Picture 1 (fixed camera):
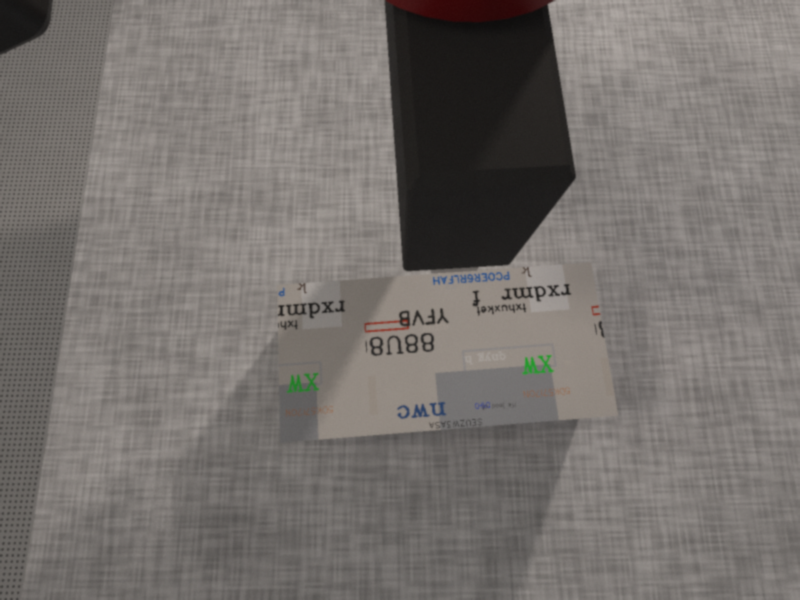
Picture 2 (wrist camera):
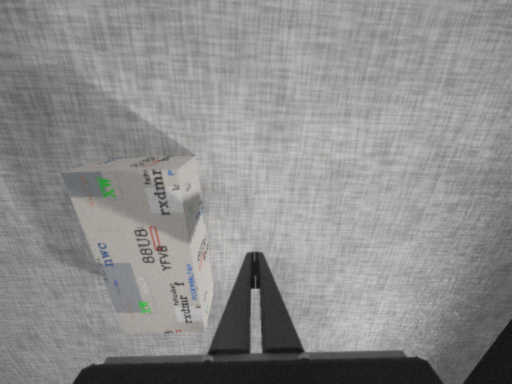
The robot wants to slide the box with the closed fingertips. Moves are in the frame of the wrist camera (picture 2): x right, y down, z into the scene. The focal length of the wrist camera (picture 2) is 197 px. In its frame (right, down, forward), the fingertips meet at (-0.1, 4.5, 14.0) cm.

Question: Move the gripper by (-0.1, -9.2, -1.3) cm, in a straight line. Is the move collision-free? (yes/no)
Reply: yes
